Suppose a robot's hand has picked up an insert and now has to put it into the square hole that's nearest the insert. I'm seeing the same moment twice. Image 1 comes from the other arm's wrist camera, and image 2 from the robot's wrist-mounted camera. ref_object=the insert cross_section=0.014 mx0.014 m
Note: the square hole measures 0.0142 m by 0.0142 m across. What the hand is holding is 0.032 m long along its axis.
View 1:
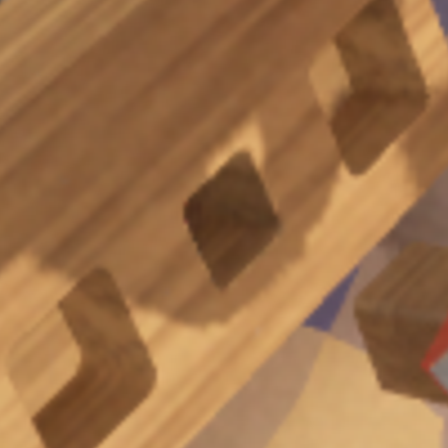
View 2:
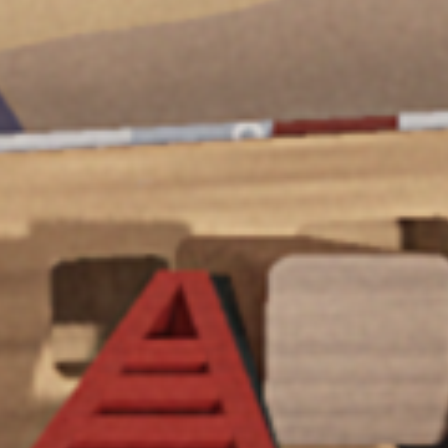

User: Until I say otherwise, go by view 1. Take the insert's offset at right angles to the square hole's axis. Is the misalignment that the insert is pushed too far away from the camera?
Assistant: No
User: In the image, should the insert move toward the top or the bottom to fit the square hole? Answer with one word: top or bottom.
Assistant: top
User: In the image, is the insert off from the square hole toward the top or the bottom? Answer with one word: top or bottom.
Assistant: bottom
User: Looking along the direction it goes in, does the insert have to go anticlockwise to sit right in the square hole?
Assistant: Yes
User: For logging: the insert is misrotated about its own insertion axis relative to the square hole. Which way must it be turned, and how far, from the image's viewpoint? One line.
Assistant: counterclockwise 3 degrees
